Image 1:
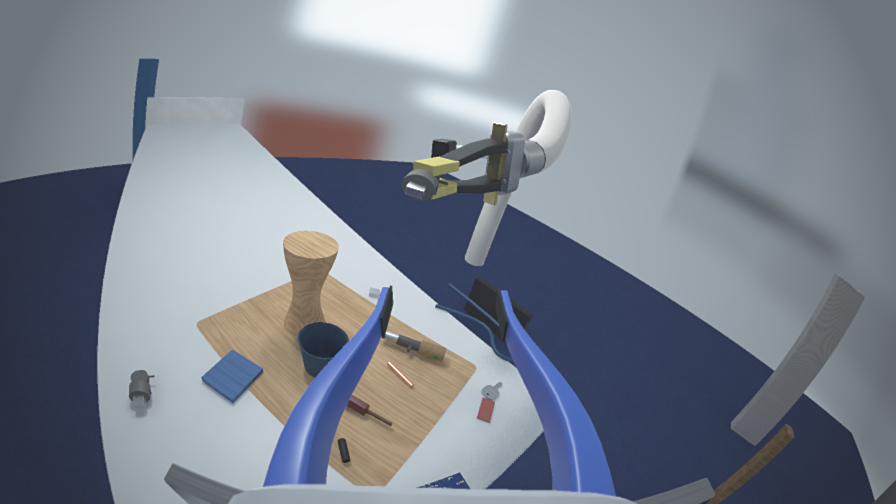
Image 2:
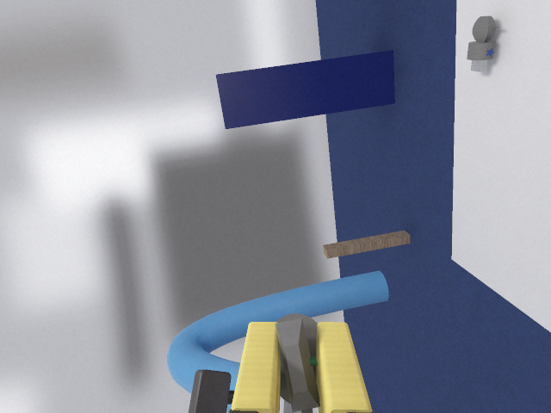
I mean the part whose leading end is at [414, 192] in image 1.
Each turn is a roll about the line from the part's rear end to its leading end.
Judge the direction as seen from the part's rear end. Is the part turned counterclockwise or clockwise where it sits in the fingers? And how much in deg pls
counterclockwise, 12 deg

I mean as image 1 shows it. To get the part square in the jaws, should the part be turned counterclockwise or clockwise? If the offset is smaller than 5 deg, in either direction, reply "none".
counterclockwise

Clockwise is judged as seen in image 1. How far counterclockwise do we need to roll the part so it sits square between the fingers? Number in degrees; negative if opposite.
12
